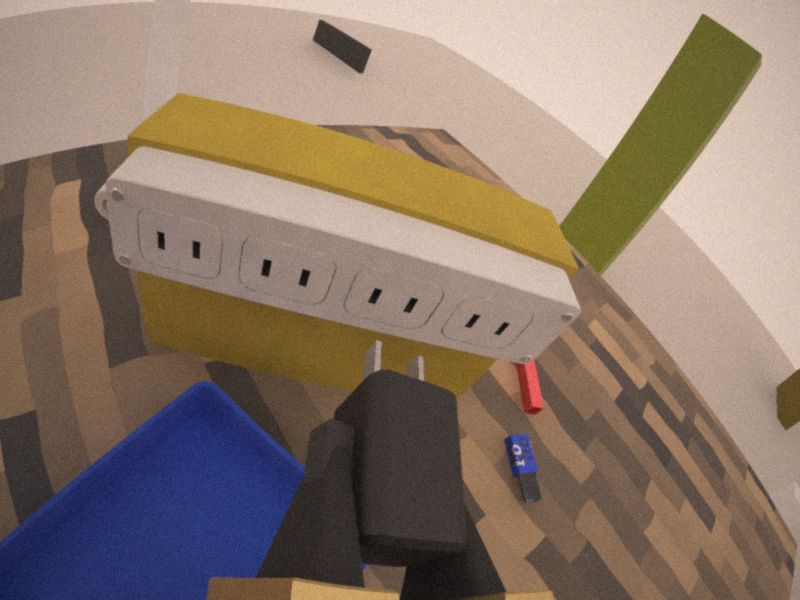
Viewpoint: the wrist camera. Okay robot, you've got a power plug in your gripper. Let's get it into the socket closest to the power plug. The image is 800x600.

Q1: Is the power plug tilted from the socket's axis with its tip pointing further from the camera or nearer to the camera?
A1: further

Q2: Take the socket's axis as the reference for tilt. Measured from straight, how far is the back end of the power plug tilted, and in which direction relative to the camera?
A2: 2°, toward the camera
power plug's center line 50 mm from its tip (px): (389, 543)

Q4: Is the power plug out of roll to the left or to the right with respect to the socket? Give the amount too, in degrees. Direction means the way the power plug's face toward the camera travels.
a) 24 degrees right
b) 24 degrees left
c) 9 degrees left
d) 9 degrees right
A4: d

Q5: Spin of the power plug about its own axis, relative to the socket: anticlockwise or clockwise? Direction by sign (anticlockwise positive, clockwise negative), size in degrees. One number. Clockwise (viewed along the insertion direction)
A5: -9
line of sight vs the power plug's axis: 52 degrees
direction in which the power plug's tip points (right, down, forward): [0.02, -0.70, 0.72]
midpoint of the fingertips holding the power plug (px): (389, 449)
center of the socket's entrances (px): (393, 300)

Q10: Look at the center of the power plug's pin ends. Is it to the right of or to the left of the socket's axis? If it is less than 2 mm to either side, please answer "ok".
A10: ok

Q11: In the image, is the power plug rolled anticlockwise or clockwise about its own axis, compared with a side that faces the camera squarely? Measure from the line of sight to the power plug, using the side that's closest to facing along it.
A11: clockwise

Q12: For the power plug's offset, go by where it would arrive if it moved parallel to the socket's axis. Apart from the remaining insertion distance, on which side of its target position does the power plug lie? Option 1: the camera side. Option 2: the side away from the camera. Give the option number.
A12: 1
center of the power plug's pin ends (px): (394, 354)

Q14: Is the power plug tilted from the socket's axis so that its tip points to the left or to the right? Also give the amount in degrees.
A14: right, 1 degree

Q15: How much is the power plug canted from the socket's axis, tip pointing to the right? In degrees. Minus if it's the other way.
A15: 1

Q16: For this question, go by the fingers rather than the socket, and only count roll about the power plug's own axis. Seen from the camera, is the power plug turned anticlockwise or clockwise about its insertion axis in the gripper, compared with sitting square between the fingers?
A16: Anticlockwise

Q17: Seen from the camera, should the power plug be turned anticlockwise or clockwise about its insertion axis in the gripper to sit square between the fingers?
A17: Clockwise
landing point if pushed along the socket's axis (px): (394, 278)
